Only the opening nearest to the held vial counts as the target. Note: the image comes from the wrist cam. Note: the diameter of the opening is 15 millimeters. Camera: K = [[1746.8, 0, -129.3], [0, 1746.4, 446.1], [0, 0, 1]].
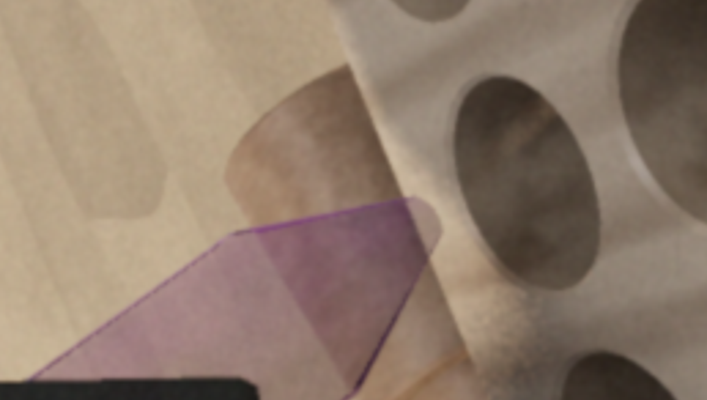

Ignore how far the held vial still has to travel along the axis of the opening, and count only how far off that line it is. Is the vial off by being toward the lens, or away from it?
Toward the lens, 0.9 mm.

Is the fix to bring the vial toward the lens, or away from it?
Away from the lens, 0.9 mm.

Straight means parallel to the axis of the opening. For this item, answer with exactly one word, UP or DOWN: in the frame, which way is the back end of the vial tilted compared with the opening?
DOWN

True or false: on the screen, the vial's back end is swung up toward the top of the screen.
False

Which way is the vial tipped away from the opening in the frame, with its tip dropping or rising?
rising

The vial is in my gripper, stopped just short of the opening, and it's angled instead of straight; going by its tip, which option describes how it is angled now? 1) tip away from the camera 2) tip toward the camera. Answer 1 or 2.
1
